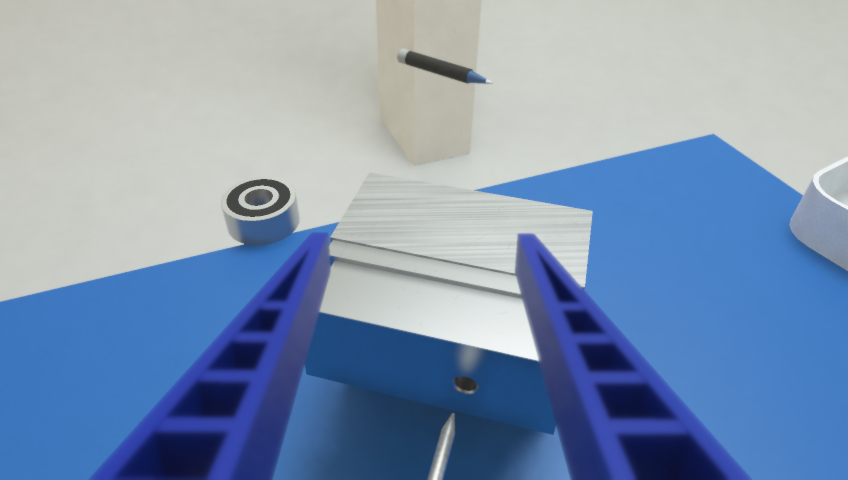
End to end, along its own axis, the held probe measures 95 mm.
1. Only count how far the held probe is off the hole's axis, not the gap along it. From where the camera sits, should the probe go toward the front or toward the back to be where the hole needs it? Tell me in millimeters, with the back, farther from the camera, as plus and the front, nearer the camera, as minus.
-5 mm

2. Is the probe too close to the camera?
No.

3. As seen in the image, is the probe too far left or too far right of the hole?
Too far left

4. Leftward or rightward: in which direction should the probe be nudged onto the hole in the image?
Rightward

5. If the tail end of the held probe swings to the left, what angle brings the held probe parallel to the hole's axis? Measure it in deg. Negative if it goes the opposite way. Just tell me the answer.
0.0

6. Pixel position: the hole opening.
(465, 385)

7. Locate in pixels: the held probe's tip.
(453, 413)

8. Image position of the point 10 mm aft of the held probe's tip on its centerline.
(445, 442)

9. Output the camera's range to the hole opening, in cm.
19.2 cm

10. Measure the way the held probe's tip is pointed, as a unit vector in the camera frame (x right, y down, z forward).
[0.27, -0.63, 0.73]

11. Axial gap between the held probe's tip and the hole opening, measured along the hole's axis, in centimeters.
0.8 cm

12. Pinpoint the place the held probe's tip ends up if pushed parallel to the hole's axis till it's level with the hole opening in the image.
(459, 392)
